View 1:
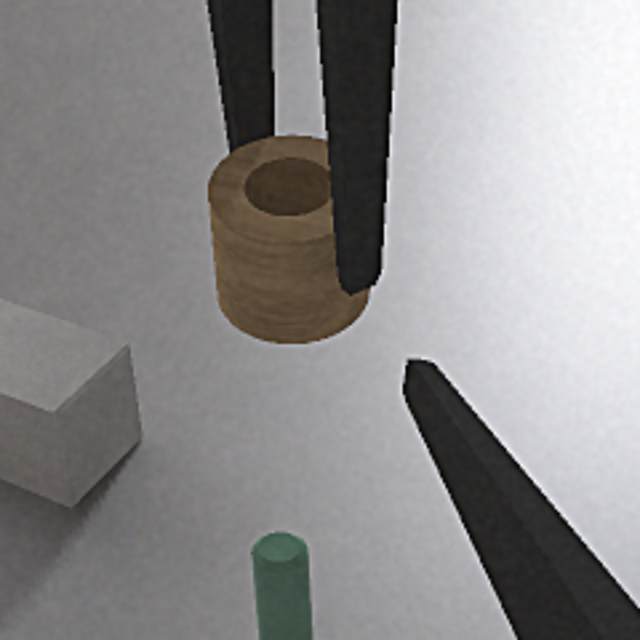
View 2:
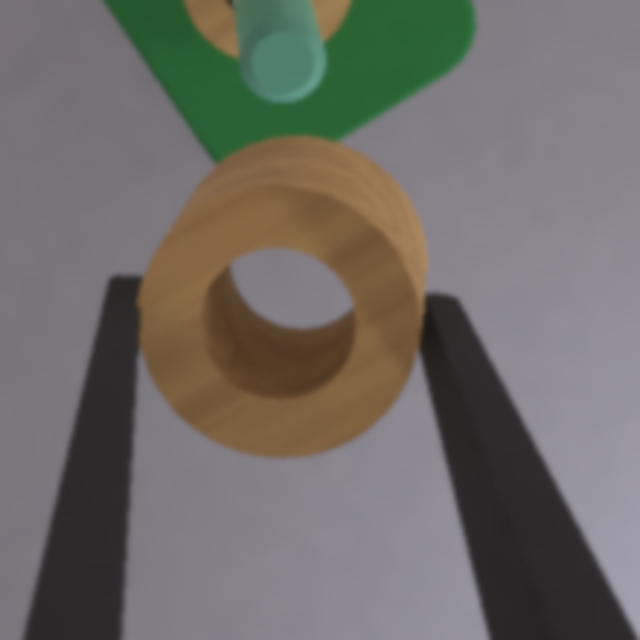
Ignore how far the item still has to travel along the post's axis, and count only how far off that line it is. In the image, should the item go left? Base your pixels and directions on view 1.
Yes

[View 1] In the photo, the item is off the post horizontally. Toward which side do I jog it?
The left side

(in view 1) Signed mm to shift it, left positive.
3.7 mm

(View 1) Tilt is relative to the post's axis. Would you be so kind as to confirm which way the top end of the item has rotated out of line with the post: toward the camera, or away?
Toward

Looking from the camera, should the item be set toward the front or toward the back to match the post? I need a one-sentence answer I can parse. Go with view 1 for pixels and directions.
It should be set toward the front.

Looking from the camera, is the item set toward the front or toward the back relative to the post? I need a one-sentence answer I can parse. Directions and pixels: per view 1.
It is set toward the back.
